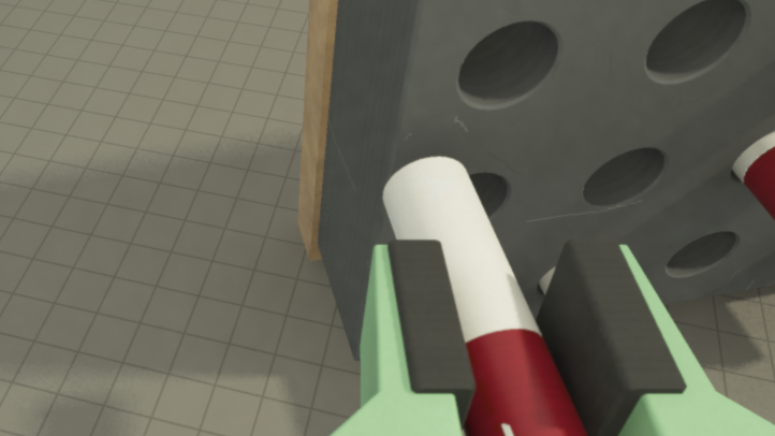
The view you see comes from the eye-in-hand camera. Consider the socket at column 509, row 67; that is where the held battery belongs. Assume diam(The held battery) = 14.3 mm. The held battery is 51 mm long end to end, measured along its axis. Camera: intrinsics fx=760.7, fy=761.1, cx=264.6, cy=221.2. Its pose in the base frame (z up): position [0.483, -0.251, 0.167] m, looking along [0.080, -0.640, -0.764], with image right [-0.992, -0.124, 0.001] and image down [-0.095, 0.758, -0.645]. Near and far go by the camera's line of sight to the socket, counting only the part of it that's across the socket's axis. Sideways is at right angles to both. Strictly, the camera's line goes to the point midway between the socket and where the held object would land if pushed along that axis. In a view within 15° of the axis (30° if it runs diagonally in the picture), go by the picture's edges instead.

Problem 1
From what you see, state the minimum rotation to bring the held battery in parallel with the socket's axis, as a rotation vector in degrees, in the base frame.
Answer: [0, 0, 2]
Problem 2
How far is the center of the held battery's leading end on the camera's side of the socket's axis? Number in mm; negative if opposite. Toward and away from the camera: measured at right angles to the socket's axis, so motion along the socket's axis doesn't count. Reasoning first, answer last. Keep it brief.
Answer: Tip at x=424, y=186, socket at x=509, y=67
Gap along the axis ≈ 5.8 mm
Pushed straight in, it lands at x=412, y=161
Its miss has a component of 36.3 px further from the camera
Scale that way ≈ 4.02 px/mm
Offset = 36.3 / 4.02 = 9.0 mm
Answer: -9.0
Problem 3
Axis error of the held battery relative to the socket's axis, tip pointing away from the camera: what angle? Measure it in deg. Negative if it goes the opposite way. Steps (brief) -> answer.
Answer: If it were straight, the held battery would be seen about 52° from end-on
It's seen about 51° from end-on
Its tail end leans 52 - 51 = 1° nearer to the camera, so its tip points further from the camera
Answer: +1
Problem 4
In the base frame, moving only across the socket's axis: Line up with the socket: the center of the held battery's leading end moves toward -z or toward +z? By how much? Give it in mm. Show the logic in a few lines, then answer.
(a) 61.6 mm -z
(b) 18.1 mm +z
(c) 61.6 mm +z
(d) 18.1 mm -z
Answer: Move to the right ≈ 20.3 mm, along [-0.81, -0.28, 0.51]
Move further from the camera ≈ -9.0 mm, along [-0.48, -0.16, -0.86]
z: 20.3 × 0.51 + -9.0 × -0.86 = 18.1 mm
Answer: b
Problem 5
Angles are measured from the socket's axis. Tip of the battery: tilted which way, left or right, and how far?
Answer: 2° to the right
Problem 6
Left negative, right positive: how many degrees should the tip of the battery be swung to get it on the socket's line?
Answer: -2°
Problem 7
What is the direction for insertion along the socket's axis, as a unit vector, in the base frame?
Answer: [0.32, -0.95, 0.00]
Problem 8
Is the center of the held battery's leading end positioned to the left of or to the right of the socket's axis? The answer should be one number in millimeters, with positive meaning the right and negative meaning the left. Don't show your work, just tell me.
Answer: -20.3
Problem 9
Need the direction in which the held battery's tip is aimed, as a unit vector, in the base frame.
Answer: [0.28, -0.96, 0.00]
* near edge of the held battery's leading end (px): x=408, y=162
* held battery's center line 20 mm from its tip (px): x=463, y=282
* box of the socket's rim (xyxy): [459, 23, 559, 107]
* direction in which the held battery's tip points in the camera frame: [-0.16, -0.75, 0.64]
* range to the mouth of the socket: 12.6 cm
